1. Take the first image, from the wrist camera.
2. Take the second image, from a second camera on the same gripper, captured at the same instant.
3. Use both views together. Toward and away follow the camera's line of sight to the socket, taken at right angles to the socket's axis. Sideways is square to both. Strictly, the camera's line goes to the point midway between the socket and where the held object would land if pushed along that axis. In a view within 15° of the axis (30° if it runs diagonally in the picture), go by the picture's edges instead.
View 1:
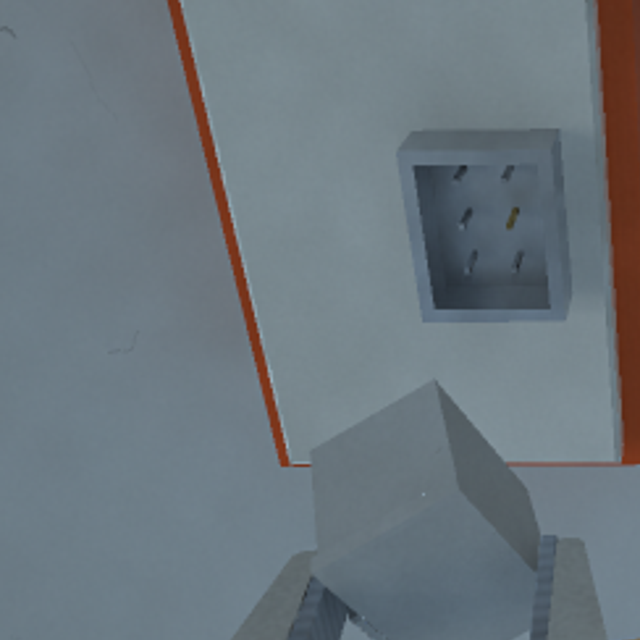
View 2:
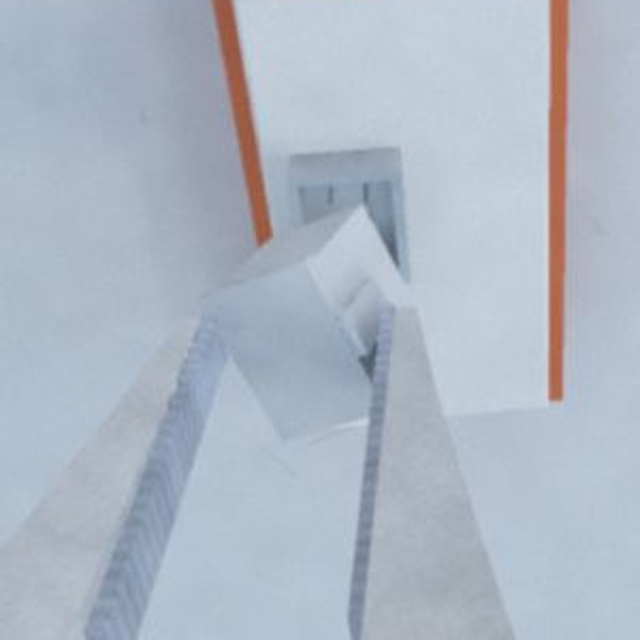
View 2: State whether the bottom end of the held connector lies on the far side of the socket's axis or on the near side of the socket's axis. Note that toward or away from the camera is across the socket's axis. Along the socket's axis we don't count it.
Near side
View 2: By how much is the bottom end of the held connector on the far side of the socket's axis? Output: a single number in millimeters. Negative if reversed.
-13
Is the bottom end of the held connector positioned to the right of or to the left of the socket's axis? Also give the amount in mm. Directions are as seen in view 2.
0 mm
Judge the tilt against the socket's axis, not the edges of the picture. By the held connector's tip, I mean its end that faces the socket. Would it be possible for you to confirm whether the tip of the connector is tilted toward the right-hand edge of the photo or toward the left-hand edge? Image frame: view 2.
It is tilted toward the right-hand edge.
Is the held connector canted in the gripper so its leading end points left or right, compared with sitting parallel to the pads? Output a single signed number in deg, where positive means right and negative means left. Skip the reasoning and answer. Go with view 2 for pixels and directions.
+15
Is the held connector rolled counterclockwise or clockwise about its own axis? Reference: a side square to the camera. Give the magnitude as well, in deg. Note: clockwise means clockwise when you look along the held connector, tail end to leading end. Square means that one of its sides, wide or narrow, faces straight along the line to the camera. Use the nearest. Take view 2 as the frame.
Clockwise, 29°
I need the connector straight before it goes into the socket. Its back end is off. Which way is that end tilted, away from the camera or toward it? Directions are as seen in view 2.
Toward the camera.
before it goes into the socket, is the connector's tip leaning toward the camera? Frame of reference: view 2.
no
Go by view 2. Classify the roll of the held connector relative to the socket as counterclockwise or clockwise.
Counterclockwise
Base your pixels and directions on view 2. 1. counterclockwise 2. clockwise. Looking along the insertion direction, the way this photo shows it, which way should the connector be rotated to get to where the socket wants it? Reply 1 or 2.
2
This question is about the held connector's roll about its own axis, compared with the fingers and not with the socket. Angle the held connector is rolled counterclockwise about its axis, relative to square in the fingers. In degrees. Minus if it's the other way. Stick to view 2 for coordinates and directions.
+24
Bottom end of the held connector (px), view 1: [423, 468]
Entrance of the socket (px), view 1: [484, 239]
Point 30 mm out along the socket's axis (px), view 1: [430, 355]
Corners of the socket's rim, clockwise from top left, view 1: [412, 165], [537, 164], [550, 309], [434, 310]
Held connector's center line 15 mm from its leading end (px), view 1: [443, 569]
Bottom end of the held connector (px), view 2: [349, 281]
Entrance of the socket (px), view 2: [350, 233]
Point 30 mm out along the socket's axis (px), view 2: [344, 349]
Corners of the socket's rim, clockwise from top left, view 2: [297, 187], [390, 180], [399, 276], [312, 283]
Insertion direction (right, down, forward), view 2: [-0.12, -0.48, 0.87]
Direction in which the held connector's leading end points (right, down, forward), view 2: [0.20, -0.36, 0.91]
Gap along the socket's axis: 32 mm
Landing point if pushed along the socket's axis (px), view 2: [355, 166]
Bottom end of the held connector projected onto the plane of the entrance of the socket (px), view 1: [479, 330]
